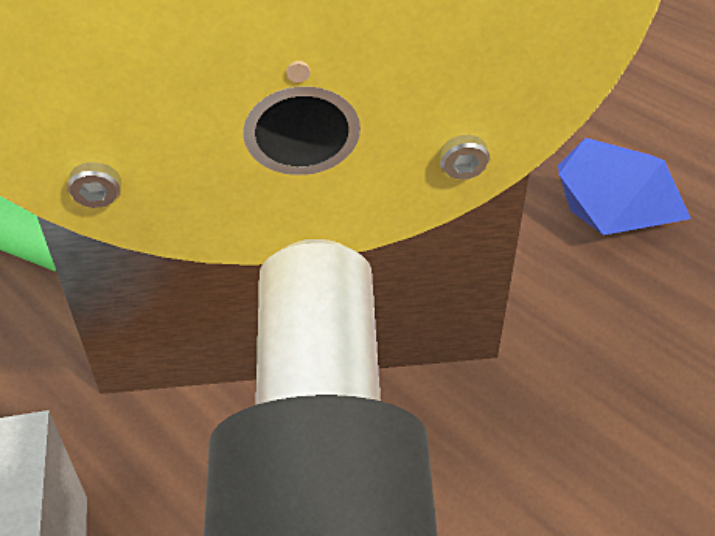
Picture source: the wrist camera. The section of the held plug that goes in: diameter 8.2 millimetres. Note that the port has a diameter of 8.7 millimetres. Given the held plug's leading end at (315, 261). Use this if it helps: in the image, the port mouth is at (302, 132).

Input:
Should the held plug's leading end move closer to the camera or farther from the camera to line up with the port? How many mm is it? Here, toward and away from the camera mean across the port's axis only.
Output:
farther, 3.6 mm
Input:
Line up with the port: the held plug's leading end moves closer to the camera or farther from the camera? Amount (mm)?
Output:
farther, 3.6 mm
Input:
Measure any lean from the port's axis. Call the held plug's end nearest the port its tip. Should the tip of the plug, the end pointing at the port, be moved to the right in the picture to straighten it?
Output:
No
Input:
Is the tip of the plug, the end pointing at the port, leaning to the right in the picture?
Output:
Yes
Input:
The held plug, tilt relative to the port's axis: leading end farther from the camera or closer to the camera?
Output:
closer
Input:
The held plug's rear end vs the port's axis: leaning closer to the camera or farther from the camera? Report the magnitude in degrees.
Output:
farther, 7°
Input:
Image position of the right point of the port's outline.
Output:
(348, 128)
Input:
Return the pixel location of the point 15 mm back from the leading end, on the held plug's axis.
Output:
(319, 458)
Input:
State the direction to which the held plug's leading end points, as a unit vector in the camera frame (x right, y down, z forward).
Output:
[-0.05, -0.76, 0.64]
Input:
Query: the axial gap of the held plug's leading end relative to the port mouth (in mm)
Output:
18.8 mm
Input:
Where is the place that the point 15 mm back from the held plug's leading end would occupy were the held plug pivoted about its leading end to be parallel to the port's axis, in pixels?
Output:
(332, 444)
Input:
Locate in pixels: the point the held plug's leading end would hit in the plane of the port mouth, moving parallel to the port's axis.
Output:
(300, 102)
